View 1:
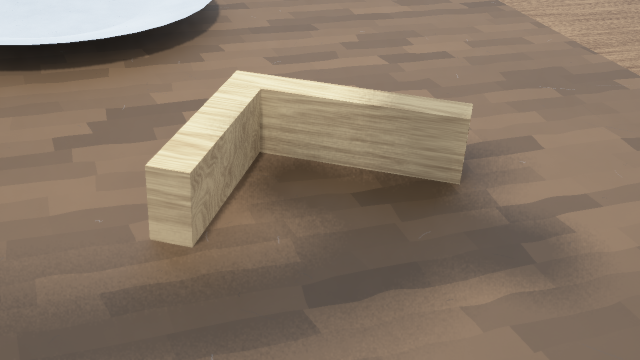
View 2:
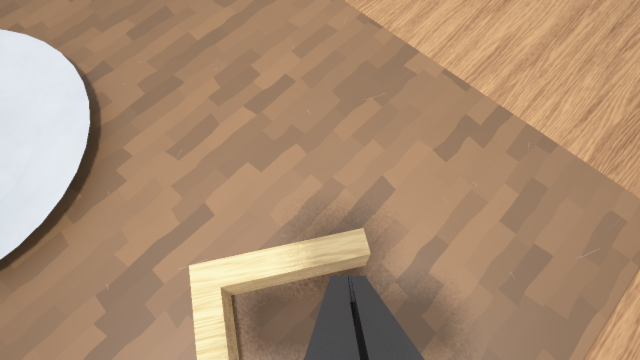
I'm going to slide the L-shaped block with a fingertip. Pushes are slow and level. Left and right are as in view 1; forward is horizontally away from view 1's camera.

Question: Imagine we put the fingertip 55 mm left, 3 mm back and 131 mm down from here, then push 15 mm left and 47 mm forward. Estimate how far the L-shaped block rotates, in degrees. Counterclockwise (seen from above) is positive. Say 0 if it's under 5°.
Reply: -20
